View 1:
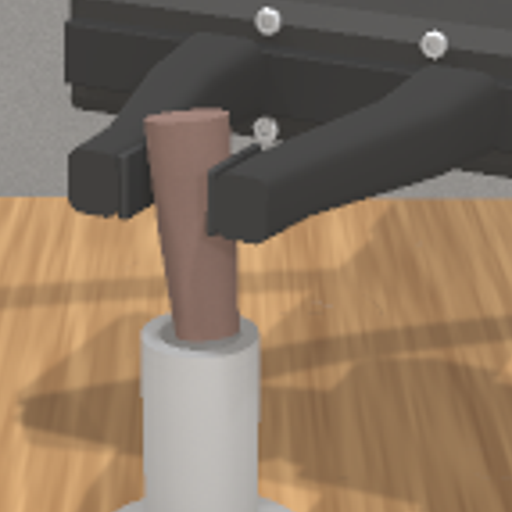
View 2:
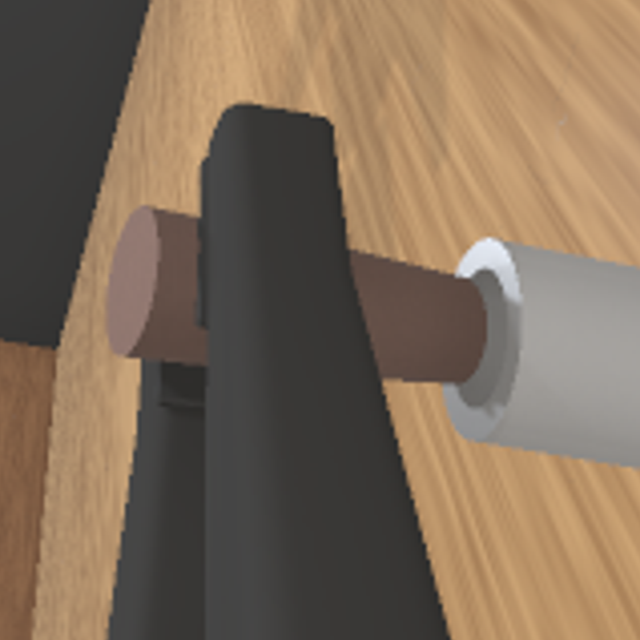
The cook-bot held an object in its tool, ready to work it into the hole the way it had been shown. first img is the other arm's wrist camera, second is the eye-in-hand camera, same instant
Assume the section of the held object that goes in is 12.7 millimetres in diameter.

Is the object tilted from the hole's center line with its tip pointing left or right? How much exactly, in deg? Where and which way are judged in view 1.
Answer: right, 5 degrees

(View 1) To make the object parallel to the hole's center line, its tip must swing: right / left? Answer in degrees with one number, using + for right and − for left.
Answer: -5

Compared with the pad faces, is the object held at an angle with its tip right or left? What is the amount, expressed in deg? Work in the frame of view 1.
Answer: right, 9 degrees

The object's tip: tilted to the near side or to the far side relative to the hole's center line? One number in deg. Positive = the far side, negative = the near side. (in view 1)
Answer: -10

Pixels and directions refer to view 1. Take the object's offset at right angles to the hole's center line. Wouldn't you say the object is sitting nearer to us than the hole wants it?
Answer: Yes

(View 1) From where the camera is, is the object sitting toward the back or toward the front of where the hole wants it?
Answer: front
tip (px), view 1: (207, 332)
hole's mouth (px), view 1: (200, 333)
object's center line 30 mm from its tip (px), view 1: (190, 151)
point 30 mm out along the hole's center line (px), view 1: (198, 160)
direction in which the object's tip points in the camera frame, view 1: [0.06, 0.97, 0.25]
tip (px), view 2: (457, 329)
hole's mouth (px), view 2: (478, 336)
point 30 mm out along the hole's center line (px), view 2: (188, 284)
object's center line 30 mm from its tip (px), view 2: (187, 288)
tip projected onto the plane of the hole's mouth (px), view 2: (468, 331)
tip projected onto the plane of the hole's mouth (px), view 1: (207, 339)
